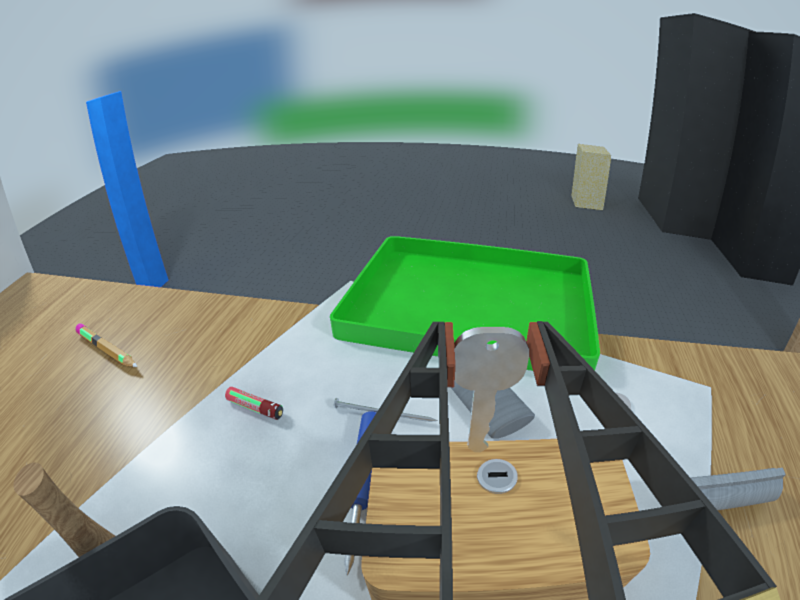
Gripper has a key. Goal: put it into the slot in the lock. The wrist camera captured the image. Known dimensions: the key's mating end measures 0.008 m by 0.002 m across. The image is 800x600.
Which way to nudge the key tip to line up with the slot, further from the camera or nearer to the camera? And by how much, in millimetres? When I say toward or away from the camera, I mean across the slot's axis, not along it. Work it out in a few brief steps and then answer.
Bottom at x=477, y=450, slot at x=497, y=474
Gap along the axis ≈ 25.2 mm
Pushed straight in, it lands at x=472, y=485
Its miss has a component of 14.6 px nearer to the camera
Scale that way ≈ 1.91 px/mm
Offset = 14.6 / 1.91 = 7.6 mm
=> Further, 7.6 mm

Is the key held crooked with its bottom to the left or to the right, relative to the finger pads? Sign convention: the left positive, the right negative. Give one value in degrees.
0

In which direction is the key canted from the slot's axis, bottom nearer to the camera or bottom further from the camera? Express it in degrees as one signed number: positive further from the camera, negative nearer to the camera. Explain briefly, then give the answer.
If it were straight, the key would be seen about 37° from end-on
It's seen about 38° from end-on
Its back end leans 38 - 37 = 1° further from the camera, so its bottom points nearer to the camera
=> -1

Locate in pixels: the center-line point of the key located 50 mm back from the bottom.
x=490, y=349

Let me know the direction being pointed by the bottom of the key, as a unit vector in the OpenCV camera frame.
[0.03, 0.83, 0.56]

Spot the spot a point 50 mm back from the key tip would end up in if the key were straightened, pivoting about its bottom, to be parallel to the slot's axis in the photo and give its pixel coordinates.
x=490, y=350

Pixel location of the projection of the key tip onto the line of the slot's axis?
x=505, y=439

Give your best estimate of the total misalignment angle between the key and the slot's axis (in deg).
0°
